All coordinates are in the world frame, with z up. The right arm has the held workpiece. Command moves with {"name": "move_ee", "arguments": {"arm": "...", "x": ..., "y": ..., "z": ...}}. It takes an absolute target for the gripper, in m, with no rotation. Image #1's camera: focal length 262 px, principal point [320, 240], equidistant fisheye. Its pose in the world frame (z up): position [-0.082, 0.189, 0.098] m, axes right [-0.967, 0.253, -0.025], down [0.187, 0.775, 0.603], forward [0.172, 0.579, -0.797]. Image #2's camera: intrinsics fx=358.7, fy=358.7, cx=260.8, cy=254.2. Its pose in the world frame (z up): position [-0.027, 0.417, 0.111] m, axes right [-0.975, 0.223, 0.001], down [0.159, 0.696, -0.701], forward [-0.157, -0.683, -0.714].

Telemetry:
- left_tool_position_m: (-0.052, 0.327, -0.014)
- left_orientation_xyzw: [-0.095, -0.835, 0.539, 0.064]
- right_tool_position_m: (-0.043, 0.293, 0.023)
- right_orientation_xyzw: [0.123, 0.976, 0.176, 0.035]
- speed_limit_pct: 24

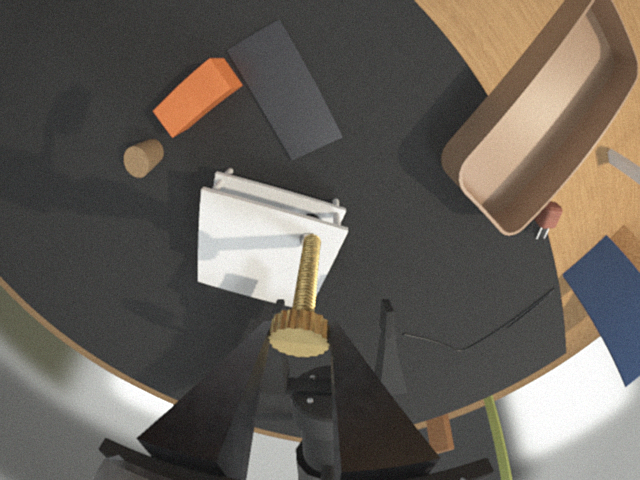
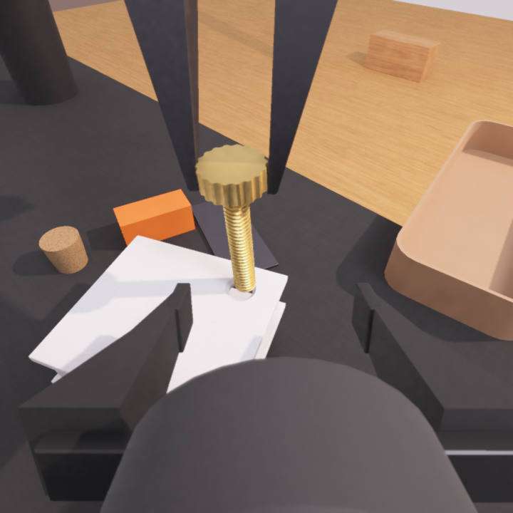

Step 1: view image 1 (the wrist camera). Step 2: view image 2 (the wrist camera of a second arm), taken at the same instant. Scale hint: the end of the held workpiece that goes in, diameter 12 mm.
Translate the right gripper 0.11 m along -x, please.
{"name": "move_ee", "arguments": {"arm": "right", "x": -0.153, "y": 0.293, "z": 0.023}}
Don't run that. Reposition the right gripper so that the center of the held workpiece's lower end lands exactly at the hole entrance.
{"name": "move_ee", "arguments": {"arm": "right", "x": -0.040, "y": 0.295, "z": 0.023}}
